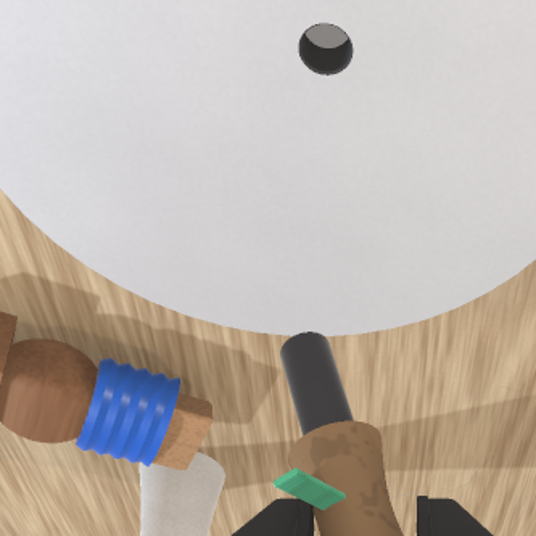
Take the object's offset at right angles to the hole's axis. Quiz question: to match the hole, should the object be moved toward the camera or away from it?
Toward it
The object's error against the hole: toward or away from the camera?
Away
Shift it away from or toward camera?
Toward
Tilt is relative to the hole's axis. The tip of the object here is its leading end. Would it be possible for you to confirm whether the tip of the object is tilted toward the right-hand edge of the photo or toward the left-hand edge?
It is tilted toward the left-hand edge.
